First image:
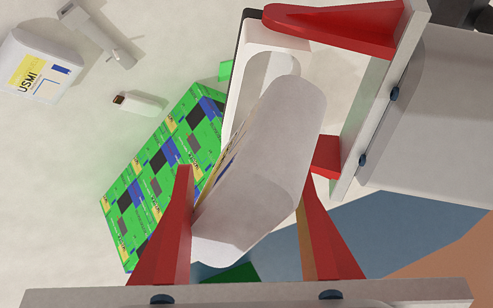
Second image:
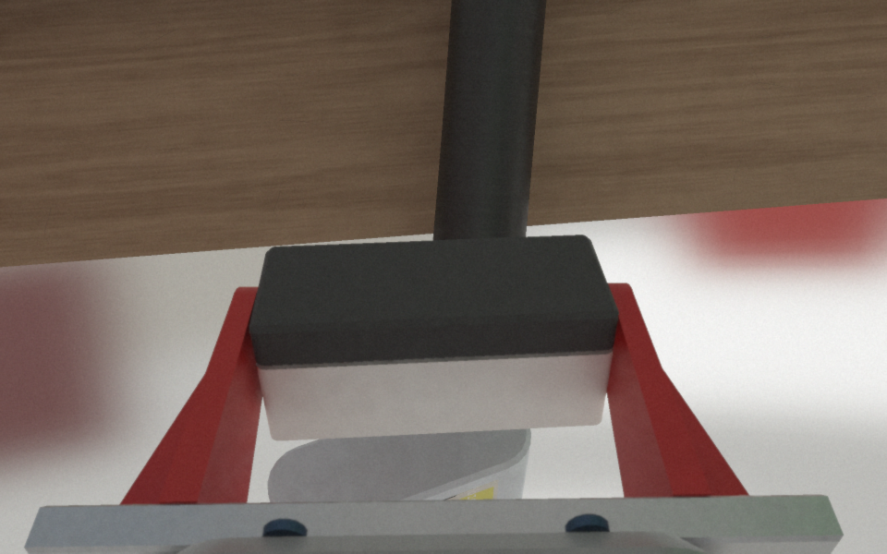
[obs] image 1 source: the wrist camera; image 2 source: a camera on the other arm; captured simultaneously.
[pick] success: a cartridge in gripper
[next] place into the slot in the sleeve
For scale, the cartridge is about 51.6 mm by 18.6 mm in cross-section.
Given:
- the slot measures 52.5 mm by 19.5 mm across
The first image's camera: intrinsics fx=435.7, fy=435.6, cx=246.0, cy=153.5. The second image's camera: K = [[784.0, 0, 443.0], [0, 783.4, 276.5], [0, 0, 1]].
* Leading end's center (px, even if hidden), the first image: (269, 131)
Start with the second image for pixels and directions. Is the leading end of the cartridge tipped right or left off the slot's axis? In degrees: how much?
2 deg left
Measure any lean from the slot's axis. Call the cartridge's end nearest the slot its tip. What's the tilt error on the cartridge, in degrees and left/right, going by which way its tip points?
2° left
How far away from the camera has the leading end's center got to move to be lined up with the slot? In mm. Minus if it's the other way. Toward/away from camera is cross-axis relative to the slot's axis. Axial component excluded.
0
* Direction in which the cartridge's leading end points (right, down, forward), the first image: [0.30, -0.67, 0.68]
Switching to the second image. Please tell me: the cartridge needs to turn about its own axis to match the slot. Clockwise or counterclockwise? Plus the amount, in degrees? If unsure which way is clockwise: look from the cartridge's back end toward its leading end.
16 deg counterclockwise
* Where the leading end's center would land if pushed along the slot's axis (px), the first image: (266, 97)
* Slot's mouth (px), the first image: (261, 111)
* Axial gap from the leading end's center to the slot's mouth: 18 mm
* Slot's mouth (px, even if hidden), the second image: (434, 385)
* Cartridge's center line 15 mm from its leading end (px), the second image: (406, 483)
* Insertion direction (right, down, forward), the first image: [-0.03, -0.72, 0.69]
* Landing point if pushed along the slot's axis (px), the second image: (396, 387)
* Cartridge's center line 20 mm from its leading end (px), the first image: (251, 174)
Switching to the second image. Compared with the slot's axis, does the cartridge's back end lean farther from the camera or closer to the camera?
Farther
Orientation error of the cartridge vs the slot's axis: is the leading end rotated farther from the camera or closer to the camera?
Closer
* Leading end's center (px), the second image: (400, 455)
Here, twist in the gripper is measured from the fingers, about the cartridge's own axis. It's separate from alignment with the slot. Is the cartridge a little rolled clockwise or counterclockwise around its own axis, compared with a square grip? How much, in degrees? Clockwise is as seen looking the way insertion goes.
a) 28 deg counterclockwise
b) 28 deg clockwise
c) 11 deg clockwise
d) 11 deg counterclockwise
b
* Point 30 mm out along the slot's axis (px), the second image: (436, 493)
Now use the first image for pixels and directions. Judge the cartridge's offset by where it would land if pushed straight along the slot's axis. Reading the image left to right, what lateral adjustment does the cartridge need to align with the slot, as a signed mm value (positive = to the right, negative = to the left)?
-2 mm
